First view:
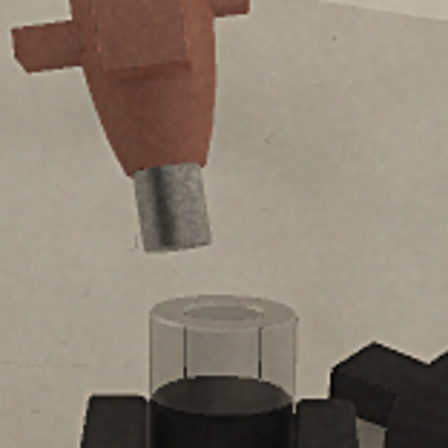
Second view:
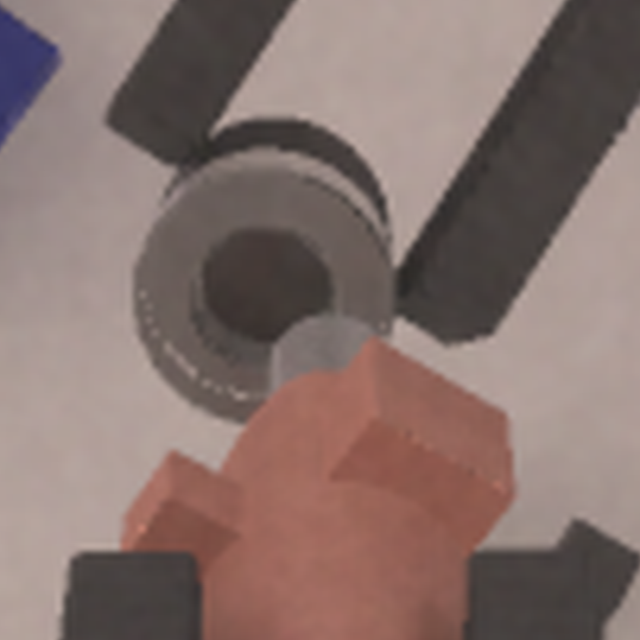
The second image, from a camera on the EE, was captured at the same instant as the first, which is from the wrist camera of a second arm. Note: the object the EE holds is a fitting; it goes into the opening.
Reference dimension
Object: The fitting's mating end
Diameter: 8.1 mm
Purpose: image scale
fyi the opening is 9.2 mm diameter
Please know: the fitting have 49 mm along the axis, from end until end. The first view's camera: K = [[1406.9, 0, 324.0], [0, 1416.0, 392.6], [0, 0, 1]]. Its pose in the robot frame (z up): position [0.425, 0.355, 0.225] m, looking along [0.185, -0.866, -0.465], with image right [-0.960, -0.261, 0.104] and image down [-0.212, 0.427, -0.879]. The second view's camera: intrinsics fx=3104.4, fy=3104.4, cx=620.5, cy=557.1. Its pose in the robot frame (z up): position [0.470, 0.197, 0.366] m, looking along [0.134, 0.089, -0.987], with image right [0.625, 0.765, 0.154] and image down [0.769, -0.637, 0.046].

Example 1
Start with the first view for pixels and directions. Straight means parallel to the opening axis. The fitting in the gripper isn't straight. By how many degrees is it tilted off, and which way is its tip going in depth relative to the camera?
15°, tip toward the camera
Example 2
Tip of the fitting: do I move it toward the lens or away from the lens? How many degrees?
Away from the lens, 15°
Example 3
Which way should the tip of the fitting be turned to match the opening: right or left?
Left
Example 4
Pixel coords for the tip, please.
[178, 248]
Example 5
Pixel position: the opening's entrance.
[224, 310]
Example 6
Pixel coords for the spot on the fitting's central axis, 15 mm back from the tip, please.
[158, 120]
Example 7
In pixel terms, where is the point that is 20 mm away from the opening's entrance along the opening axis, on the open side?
[227, 140]
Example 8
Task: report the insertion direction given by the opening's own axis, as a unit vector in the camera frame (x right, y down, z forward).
[-0.04, 0.96, 0.28]
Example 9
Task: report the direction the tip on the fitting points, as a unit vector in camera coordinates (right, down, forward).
[0.15, 0.99, 0.04]
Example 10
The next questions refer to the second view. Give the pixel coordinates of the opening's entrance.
[264, 299]
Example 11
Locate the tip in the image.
[331, 366]
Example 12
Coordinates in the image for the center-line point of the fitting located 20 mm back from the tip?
[333, 524]
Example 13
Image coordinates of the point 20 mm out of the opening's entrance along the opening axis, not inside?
[256, 352]
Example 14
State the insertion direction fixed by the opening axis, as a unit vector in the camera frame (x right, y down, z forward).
[-0.09, -0.24, 0.97]
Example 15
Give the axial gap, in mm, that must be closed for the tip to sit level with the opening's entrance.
7.3 mm
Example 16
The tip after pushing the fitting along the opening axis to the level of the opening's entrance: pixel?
[332, 346]
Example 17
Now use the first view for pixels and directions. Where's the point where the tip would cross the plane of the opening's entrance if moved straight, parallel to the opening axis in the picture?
[177, 309]
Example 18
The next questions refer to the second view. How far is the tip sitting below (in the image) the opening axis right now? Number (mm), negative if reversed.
3.3
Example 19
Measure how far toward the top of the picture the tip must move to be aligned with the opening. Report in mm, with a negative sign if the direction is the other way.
3.3
